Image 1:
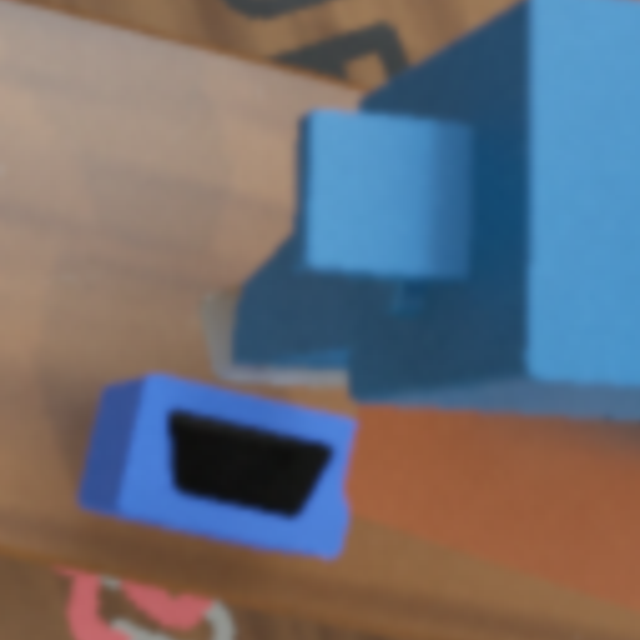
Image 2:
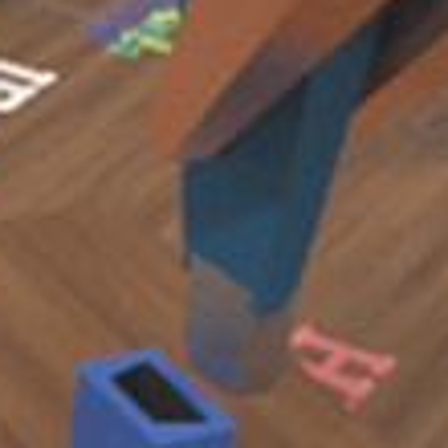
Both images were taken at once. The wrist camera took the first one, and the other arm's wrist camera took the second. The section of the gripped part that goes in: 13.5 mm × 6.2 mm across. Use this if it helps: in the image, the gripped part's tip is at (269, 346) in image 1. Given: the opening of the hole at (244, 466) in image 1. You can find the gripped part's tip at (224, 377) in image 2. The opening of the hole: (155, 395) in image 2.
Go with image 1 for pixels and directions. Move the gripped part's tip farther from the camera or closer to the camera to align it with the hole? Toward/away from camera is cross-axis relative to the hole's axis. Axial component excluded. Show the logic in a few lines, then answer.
Image 1: tip at (269, 346), hole at (244, 466)
Image 2: tip at (224, 377), hole at (155, 395)
Let g be the gap along the axis, d the offset away from image 1's camera, and s the offset downward in image 1
s ≈ -8.8 mm
In image 1 it looks 2.1 mm out along the axis: 0.29 g + 0.95 d + 0.11 s = 2.1
In image 2 it looks 3.0 mm out along the axis: 0.85 g - 0.31 d - 0.44 s = 3.0
Solving: g = 0.1 mm, d = 3.2 mm
So: Closer
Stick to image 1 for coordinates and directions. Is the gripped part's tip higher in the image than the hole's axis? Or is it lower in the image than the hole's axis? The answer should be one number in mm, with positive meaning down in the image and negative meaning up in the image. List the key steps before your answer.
Tip at (269, 346), hole at (244, 466)
Gap along the axis ≈ 0.2 mm
Pushed straight in, it lands at (268, 346)
Its miss has a component of 115.5 px up in the image
Scale that way ≈ 13.07 px/mm
Offset = 115.5 / 13.07 = 8.8 mm
So: -8.8
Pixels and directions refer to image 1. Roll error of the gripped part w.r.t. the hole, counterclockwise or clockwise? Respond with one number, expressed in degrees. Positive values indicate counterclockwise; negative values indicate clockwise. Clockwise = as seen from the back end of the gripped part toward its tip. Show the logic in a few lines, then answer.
Across its tip, its midline runs from (267, 375) to (270, 317)
Matched to the hole, that would run from (263, 374) to (274, 318)
So it's rolled about 9° counterclockwise
So: 9
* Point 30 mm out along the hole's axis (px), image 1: (387, 461)
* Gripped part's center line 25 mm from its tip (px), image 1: (386, 317)
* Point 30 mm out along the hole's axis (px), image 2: (184, 161)
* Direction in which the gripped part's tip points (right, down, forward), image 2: [-0.05, 0.88, 0.48]
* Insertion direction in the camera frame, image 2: [-0.05, 0.88, 0.48]
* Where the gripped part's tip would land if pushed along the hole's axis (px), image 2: (224, 379)
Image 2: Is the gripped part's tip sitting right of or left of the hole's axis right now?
Right
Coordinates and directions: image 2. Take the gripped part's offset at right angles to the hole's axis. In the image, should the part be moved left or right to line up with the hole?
Left
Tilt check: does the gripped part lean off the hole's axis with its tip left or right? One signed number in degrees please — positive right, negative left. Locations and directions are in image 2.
0
